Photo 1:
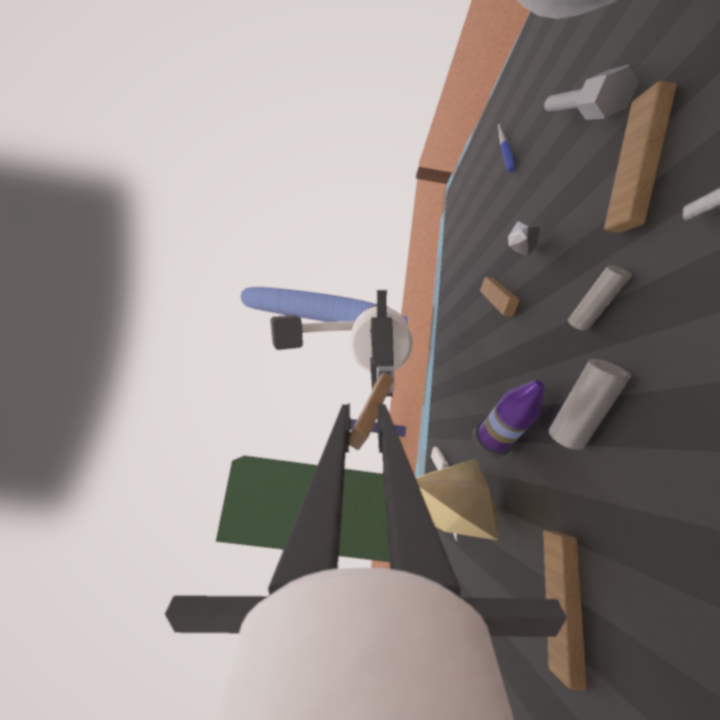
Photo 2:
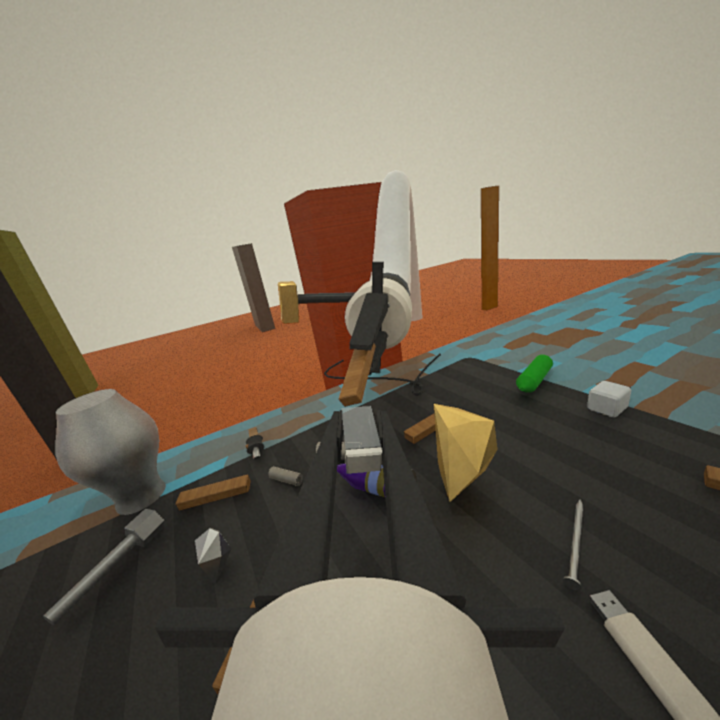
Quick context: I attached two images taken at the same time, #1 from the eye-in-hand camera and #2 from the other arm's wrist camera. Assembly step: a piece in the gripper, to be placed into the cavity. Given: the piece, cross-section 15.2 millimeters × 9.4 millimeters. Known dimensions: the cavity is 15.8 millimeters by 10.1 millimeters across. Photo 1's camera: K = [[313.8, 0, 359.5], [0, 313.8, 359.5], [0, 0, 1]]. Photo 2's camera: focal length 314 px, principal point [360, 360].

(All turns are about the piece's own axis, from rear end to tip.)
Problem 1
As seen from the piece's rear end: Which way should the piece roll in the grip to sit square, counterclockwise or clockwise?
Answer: Counterclockwise
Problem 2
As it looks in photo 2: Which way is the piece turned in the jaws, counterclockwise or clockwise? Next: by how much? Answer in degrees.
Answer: Counterclockwise, 27°
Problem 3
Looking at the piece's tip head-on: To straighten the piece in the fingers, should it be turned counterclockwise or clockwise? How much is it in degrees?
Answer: Clockwise, 27°
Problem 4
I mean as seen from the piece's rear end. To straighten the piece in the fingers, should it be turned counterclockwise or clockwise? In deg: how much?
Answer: Counterclockwise, 27°
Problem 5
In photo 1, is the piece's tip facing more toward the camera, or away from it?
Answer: Away
